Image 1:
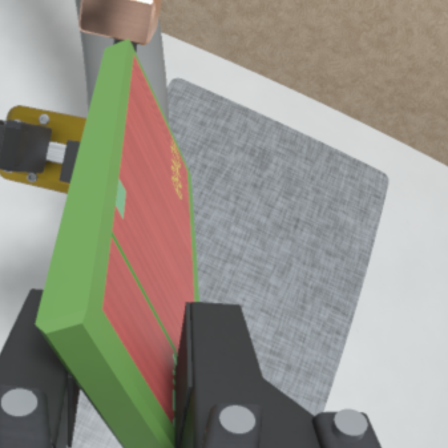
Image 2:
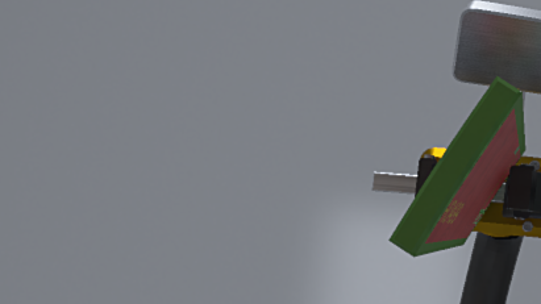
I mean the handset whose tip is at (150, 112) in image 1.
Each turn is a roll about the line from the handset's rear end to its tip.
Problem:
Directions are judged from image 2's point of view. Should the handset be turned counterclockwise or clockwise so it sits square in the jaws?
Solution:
counterclockwise
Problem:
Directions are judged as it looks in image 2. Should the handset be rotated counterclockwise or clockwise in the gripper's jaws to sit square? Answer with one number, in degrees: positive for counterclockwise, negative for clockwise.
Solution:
27
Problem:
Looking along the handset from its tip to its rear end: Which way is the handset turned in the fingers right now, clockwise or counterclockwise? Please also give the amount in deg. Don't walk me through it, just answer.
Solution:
27° clockwise
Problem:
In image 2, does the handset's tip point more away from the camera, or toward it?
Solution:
toward
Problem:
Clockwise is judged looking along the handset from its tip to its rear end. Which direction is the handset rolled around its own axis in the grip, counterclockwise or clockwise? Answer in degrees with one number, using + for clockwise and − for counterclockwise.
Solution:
27
